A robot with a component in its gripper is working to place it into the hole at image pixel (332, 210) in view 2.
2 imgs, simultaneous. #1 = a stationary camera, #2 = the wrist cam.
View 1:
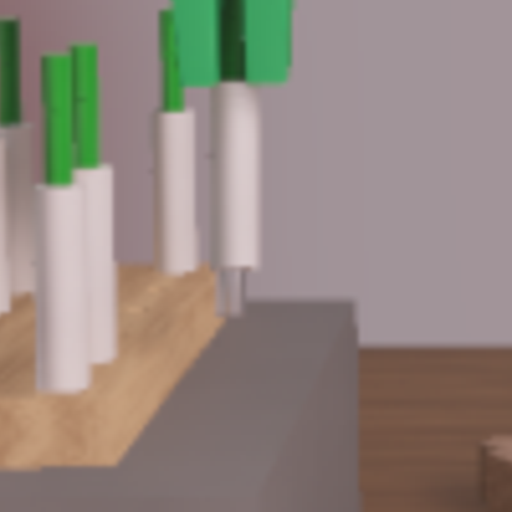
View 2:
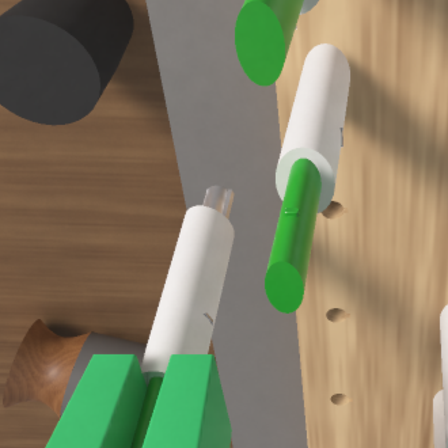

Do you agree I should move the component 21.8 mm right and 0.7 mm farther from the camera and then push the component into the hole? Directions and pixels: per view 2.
Not yet. Swing the component's tail end 2.7° left and 10.9° closer to the camera, pivoting on its tip. Twist it 13.6° clockwise, as seen from its tail end. Then make that move, and push it straight in.

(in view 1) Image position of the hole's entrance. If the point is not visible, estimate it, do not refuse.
[115, 333]

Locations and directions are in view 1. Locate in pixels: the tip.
[233, 316]

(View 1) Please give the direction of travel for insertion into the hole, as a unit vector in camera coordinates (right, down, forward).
[0.02, 1.00, 0.08]

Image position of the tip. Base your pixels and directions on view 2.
[218, 193]

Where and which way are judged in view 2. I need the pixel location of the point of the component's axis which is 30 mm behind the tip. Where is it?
[181, 336]

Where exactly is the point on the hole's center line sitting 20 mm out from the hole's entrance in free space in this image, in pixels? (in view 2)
[322, 283]

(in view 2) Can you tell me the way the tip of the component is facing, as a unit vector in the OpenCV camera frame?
[0.02, -0.73, 0.69]

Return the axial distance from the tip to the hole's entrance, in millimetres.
3.5 mm

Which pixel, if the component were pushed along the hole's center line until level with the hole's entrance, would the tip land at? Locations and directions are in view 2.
[222, 181]

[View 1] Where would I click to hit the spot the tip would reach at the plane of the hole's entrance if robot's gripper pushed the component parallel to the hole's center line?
[233, 337]

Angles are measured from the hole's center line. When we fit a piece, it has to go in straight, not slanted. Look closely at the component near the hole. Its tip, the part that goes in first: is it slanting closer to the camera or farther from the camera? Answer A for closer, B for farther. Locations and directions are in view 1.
A

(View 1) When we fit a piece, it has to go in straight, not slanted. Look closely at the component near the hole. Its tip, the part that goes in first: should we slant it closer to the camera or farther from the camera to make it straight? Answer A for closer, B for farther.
B
